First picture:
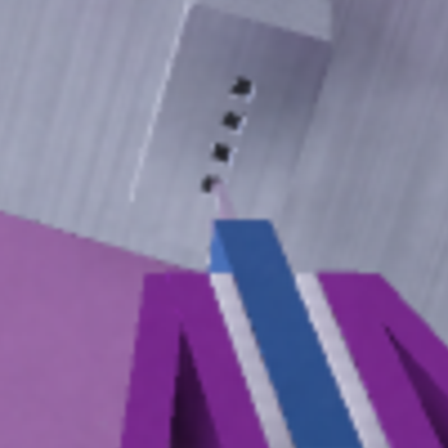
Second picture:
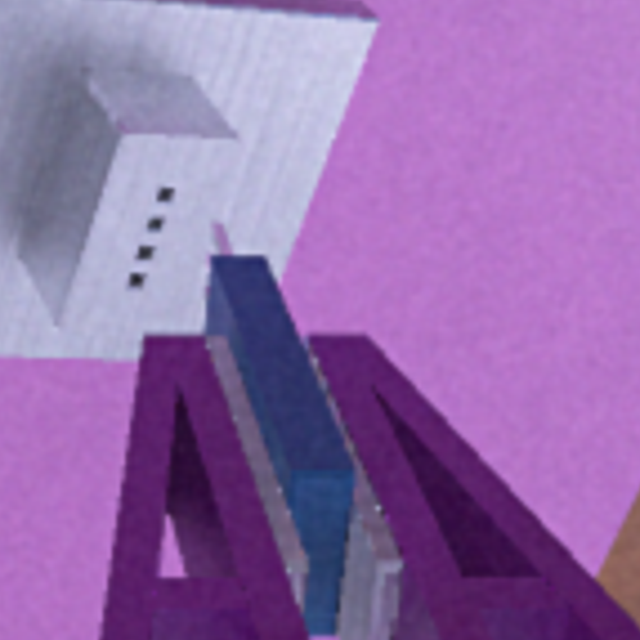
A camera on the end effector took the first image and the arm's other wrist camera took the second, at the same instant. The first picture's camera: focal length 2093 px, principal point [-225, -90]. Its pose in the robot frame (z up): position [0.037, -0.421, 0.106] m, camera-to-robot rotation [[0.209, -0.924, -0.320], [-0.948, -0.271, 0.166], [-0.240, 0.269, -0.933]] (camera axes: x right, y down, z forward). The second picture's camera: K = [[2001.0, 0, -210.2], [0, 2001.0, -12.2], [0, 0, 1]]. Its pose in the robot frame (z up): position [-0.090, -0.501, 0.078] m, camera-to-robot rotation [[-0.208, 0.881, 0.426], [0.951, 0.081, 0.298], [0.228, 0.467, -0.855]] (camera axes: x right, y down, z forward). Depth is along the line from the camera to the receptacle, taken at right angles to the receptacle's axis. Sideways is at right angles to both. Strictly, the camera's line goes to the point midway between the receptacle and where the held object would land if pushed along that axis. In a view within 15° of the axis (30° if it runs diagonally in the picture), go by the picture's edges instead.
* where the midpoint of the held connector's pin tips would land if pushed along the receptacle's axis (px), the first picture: [219, 183]
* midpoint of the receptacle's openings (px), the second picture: [151, 239]
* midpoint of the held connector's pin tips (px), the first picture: [213, 237]

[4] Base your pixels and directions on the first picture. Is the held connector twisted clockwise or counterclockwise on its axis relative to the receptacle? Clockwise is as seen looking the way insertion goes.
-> counterclockwise

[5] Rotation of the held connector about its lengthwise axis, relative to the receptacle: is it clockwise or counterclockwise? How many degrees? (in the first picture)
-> 11.9° counterclockwise
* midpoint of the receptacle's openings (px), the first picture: [227, 138]

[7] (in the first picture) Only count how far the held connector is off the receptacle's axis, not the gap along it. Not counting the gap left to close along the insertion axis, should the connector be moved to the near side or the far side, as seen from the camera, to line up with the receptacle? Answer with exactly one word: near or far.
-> near

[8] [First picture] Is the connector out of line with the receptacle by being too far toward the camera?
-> No
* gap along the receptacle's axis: 9.1 mm

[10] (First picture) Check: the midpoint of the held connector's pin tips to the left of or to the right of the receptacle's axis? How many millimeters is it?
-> 0.2 mm left

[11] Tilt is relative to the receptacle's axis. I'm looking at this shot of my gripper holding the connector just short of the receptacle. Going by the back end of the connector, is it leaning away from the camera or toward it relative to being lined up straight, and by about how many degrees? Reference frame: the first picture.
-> Away from the camera, 5.9°

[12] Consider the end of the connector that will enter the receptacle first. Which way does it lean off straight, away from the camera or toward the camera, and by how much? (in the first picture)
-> Toward the camera, 5.9°
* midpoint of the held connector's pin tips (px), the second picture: [210, 274]
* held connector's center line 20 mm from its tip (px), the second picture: [274, 447]
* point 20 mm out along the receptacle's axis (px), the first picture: [214, 260]
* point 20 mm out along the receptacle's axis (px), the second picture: [269, 416]
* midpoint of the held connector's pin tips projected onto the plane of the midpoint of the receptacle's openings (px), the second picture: [159, 200]

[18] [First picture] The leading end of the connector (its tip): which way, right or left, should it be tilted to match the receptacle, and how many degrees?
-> Right, 13.7°

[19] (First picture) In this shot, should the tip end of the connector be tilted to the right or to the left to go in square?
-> It should be tilted to the right.
